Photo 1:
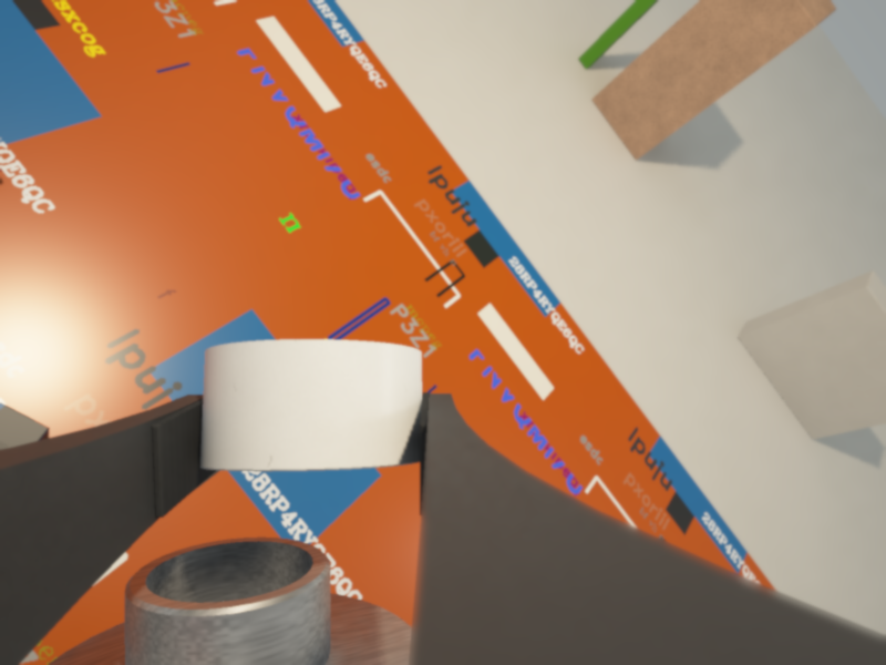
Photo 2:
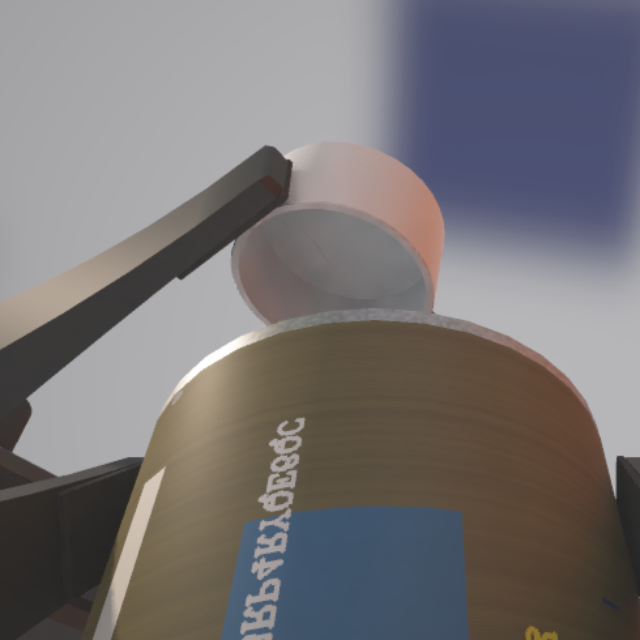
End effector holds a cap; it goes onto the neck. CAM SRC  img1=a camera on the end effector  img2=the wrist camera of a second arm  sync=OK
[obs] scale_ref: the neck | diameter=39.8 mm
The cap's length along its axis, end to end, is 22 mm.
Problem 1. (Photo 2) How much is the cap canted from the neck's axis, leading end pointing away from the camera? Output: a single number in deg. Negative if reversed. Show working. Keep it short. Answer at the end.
Leading end at (334, 287)
20 mm back along its center line: (351, 232)
If it were straight, that would be at (340, 237)
The difference has a component of 7.1 px nearer to the camera
At about 3.62 px/mm, that's 7.1 / 3.62 = 2.0 mm
Its back end leans asin(2.0 / 20) = 6° that way, so its leading end points further from the camera
=> 6
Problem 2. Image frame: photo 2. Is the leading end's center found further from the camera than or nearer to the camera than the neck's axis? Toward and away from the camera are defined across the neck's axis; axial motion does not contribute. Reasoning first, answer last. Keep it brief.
Photo 2: leading end at (334, 287), neck at (390, 399)
Photo 1: leading end at (315, 463), neck at (232, 567)
Let g be the gap along the axis, d the offset away from photo 2's camera, and s the offset to the right in photo 2
s ≈ -13.7 mm
In photo 2 it looks 24.0 mm out along the axis: 0.71 g - 0.71 d - 0.04 s = 24.0
In photo 1 it looks 16.0 mm across the axis (right is positive): -0.89 d - 0.45 s = 16.0
Solving: g = 22.0 mm, d = -11.1 mm
=> nearer
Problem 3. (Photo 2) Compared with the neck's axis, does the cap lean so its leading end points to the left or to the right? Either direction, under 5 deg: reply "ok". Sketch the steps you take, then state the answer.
Leading end at (334, 287)
20 mm back along its center line: (351, 232)
If it were straight, that would be at (340, 237)
The difference has a component of 10.0 px to the right
At about 4.35 px/mm, that's 10.0 / 4.35 = 2.3 mm
Its back end leans asin(2.3 / 20) = 7° that way, so its leading end points to the left
=> left
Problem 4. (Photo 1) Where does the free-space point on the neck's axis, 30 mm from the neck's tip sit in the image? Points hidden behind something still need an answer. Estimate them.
(232, 423)
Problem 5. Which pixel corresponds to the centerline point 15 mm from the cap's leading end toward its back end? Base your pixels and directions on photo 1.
(316, 389)
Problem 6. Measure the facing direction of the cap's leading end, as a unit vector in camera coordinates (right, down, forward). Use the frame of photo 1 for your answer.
[0.02, 0.99, -0.15]
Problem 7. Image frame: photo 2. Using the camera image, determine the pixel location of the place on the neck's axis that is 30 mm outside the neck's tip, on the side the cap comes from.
(393, 311)
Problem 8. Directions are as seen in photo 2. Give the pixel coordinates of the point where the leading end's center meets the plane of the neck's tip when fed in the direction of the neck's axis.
(325, 354)
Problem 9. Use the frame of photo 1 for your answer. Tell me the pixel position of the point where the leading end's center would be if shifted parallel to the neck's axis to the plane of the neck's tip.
(315, 570)
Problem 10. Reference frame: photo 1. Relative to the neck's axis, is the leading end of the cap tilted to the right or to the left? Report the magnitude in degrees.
2 deg left
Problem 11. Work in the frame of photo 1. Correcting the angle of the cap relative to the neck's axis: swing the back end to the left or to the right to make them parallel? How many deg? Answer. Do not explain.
2 deg left
